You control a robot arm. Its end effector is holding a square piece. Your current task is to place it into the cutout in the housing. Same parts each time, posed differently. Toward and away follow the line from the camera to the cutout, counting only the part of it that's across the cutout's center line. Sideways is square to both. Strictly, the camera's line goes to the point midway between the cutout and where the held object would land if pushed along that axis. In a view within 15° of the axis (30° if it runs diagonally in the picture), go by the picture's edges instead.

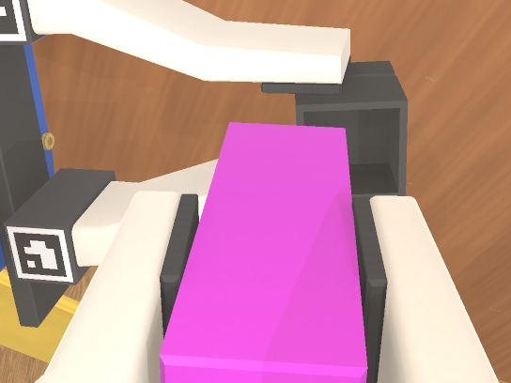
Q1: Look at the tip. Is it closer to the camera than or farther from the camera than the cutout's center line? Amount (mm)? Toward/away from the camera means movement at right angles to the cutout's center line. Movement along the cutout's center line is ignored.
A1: Closer, 10.5 mm
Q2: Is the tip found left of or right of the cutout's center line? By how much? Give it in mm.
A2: Left, 12.6 mm
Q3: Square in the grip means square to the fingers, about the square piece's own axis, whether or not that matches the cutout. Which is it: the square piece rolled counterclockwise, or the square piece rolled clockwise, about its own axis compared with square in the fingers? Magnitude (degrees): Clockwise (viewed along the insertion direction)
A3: Clockwise, 1°
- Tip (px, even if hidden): (285, 174)
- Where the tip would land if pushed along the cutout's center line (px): (285, 113)
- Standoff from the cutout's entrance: 26.3 mm

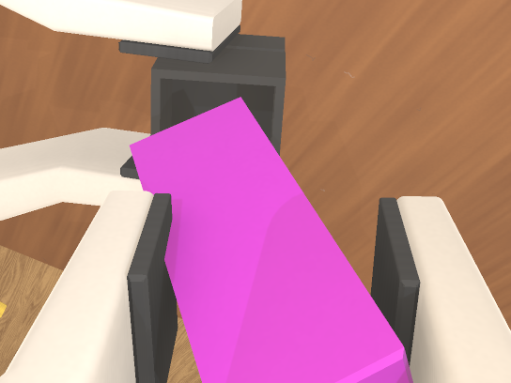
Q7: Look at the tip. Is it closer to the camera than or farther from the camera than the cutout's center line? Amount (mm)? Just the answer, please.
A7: Farther, 1.6 mm
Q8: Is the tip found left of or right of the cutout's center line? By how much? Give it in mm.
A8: Left, 0.9 mm
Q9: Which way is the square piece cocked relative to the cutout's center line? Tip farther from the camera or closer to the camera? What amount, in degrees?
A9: Closer, 3°
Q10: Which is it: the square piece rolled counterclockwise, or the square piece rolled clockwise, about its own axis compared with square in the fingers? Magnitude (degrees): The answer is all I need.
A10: Counterclockwise, 17°
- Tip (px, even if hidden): (203, 163)
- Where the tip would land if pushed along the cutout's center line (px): (209, 142)
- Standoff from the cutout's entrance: 8.3 mm

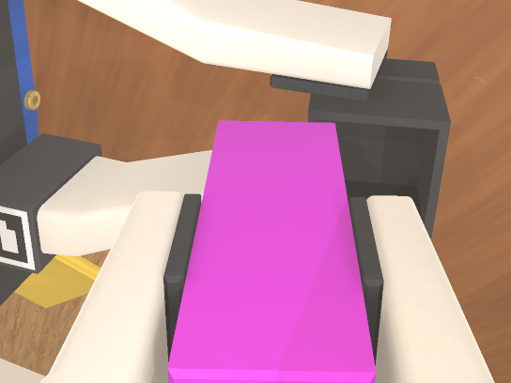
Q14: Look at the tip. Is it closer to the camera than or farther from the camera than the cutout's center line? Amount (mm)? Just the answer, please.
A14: Closer, 0.1 mm
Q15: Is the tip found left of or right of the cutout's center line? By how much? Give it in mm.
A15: Left, 15.9 mm
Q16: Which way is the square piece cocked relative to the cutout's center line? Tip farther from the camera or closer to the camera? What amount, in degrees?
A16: Farther, 2°
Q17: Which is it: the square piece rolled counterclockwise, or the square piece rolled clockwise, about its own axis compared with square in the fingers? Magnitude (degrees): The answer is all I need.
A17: 0°
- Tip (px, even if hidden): (275, 170)
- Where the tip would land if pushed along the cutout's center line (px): (276, 166)
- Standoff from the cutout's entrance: 1.3 mm

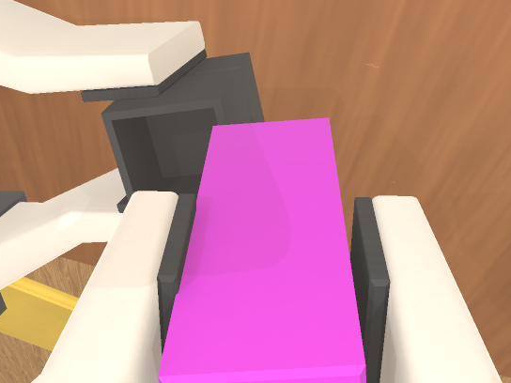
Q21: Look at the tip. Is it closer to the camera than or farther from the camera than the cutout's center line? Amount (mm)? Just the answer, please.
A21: Closer, 11.7 mm
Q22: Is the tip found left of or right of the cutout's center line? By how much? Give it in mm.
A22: Right, 16.2 mm
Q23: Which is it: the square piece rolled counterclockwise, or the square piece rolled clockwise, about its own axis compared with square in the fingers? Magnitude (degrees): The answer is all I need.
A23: Counterclockwise, 6°
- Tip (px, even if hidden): (275, 170)
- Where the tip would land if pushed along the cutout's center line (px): (282, 152)
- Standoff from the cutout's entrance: 7.0 mm

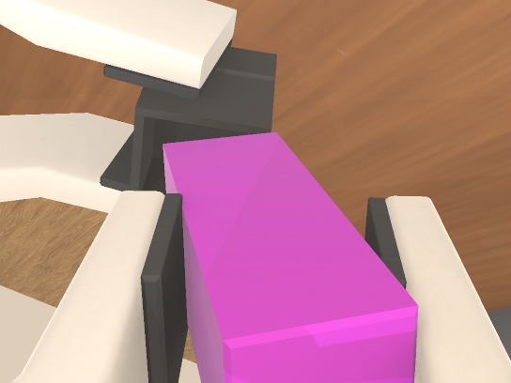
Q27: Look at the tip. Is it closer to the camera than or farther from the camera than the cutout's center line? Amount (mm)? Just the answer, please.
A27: Closer, 1.3 mm
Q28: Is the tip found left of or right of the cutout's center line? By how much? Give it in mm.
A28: Right, 4.8 mm
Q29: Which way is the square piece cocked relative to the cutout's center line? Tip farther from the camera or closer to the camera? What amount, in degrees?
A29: Farther, 20°
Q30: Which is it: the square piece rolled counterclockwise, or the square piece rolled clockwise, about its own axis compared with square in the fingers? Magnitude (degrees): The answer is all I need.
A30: Counterclockwise, 2°
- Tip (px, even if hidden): (222, 189)
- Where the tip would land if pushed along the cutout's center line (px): (225, 170)
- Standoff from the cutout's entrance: 5.1 mm

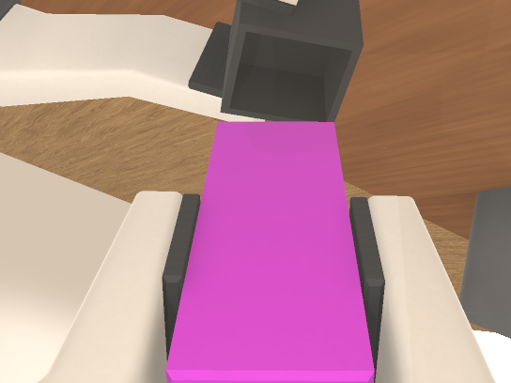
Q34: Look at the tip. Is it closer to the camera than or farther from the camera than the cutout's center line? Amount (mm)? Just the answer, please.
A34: Farther, 0.9 mm
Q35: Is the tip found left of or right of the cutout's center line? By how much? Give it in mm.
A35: Left, 1.7 mm
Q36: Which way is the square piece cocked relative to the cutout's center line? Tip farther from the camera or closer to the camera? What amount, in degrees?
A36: Farther, 20°
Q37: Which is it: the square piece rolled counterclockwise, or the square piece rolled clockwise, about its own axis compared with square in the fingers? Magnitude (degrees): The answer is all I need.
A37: Counterclockwise, 1°
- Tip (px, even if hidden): (275, 170)
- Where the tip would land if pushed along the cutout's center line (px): (279, 83)
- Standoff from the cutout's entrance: 21.4 mm
